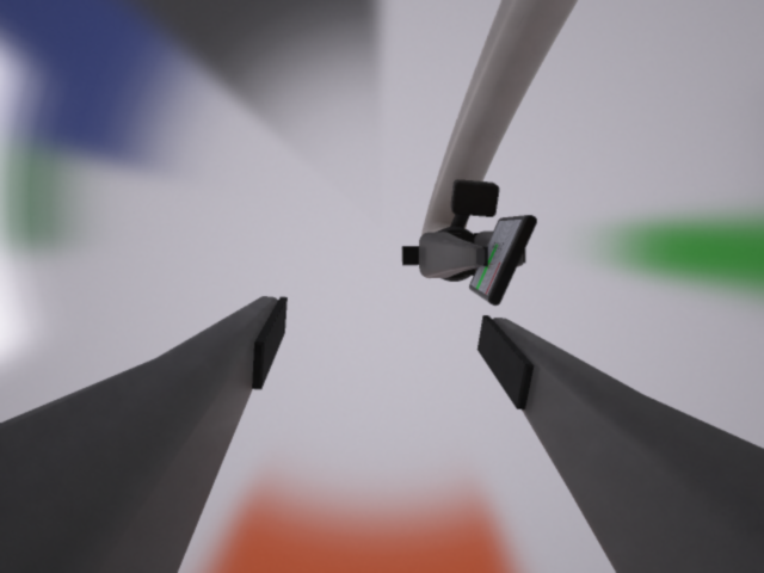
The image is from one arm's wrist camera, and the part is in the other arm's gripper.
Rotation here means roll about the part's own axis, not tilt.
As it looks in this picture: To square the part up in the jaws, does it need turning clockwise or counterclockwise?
counterclockwise
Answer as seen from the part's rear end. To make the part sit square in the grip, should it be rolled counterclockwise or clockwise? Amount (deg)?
clockwise, 24 degrees
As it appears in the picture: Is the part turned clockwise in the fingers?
yes
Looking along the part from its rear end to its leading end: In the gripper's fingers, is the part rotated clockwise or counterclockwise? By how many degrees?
counterclockwise, 24 degrees
